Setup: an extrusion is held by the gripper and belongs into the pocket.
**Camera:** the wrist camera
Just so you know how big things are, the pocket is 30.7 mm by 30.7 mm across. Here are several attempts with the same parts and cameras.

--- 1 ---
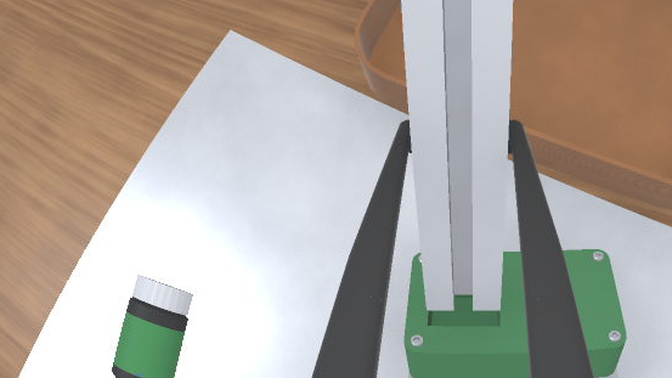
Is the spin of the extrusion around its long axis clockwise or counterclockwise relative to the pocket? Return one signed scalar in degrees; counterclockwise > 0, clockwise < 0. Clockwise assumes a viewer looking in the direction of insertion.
0
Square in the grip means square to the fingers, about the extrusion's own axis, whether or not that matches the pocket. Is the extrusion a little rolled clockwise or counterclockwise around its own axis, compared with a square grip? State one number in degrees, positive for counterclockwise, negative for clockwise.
0
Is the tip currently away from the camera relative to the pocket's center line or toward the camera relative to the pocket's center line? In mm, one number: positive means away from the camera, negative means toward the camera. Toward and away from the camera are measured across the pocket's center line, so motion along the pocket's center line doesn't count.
0
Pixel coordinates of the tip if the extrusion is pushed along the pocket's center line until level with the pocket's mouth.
x=464, y=298
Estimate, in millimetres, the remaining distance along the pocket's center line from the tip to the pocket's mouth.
11 mm

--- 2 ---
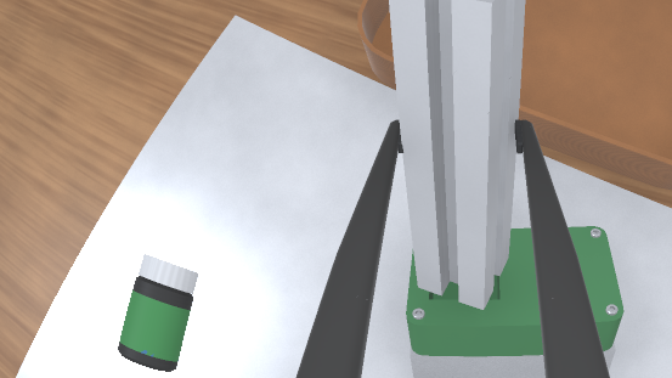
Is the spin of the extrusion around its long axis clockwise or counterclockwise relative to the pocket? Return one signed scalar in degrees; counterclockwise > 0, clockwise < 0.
-22
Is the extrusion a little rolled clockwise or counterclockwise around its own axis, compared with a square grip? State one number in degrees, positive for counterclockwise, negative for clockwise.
-22
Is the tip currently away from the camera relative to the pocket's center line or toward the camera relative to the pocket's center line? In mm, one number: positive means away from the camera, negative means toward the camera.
-6
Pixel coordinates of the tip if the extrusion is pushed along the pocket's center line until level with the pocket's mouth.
x=464, y=283
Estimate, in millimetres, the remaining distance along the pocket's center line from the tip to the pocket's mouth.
7 mm

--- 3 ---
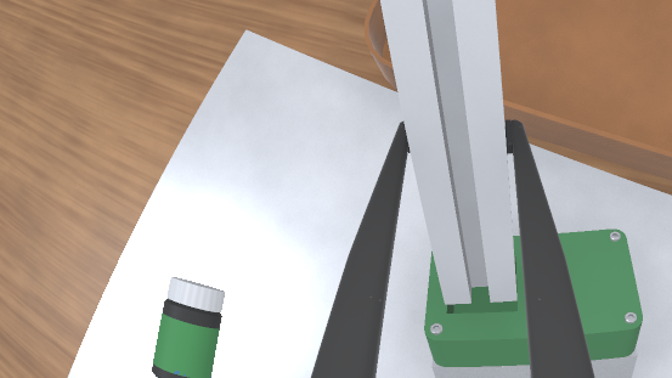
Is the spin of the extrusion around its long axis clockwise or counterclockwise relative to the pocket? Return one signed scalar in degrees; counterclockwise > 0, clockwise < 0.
1
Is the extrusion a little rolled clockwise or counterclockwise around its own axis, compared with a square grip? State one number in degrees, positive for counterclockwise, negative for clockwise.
0
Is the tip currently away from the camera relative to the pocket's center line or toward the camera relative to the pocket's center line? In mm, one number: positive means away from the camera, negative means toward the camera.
-2
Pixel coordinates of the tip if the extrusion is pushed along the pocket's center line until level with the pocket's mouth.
x=482, y=288
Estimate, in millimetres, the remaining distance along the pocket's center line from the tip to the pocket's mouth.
11 mm

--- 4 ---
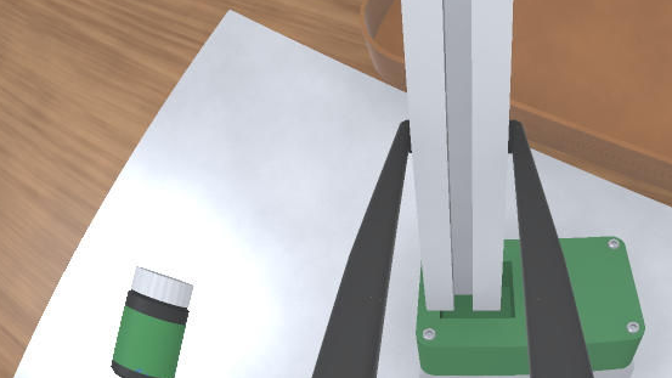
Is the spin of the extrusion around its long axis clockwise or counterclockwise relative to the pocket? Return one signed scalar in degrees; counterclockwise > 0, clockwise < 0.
0
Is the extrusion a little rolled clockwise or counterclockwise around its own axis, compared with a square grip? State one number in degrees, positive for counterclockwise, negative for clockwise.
0
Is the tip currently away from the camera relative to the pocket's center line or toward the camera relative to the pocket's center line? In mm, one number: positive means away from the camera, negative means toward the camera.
3
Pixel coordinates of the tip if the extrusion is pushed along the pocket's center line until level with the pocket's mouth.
x=463, y=284
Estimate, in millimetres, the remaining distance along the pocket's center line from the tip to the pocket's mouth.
1 mm

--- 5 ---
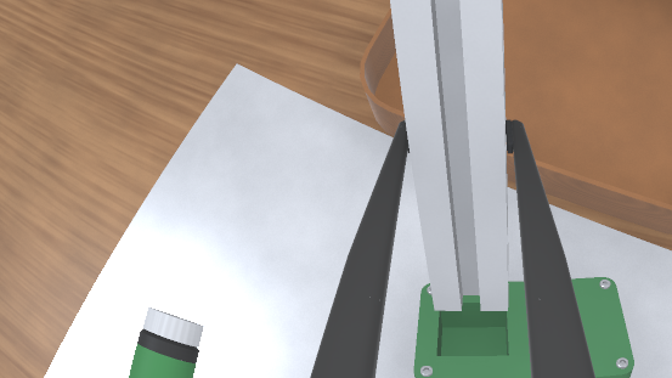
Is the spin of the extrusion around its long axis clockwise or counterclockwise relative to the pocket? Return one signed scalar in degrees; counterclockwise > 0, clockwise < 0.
-3
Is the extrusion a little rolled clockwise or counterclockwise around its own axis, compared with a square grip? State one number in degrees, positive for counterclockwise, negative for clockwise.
-3
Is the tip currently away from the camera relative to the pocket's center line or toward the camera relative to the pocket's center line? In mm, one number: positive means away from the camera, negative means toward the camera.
7
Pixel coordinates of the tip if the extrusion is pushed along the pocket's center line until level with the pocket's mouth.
x=474, y=316
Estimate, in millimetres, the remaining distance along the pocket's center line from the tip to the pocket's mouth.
23 mm

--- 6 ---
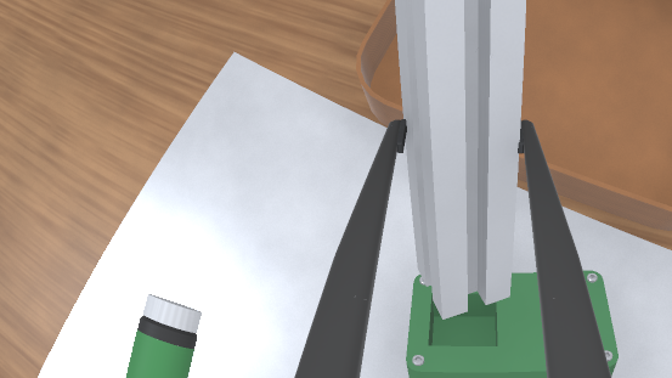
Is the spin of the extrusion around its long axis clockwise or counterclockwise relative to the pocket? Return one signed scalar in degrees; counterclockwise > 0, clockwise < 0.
24
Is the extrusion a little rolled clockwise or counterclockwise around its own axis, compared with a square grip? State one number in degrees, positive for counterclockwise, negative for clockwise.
24
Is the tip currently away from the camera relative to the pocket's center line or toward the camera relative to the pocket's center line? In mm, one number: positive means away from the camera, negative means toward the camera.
0
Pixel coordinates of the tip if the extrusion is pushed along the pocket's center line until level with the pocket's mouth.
x=463, y=318
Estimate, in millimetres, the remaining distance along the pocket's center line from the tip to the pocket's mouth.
28 mm

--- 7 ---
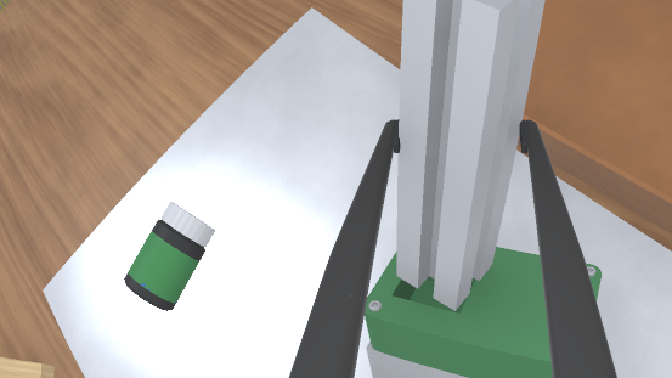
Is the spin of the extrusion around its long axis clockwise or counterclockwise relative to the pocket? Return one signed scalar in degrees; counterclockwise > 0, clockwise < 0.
-13
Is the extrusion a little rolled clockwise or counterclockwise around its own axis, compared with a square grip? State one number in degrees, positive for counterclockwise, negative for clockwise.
-32
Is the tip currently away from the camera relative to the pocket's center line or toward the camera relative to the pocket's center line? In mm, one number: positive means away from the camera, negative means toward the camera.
2
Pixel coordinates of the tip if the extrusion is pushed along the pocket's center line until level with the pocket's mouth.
x=445, y=276
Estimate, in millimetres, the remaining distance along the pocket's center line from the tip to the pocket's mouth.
4 mm

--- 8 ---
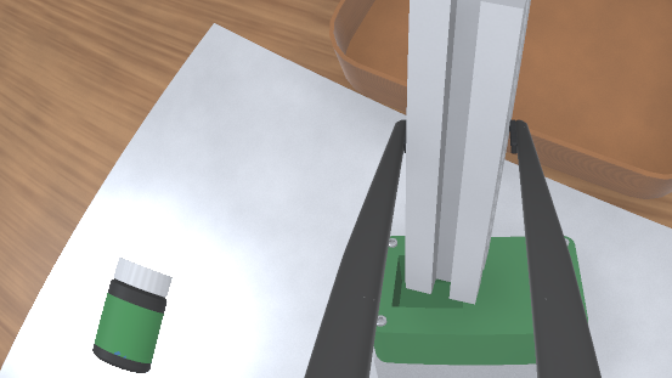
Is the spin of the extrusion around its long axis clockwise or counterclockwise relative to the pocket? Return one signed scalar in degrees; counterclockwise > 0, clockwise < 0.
-12
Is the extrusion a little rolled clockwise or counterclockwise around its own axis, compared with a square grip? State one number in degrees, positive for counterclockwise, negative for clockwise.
-12
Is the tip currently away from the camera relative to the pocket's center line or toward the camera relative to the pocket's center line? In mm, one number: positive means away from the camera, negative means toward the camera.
-1
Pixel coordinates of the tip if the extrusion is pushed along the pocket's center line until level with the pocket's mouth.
x=449, y=282
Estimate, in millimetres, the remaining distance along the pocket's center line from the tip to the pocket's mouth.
9 mm
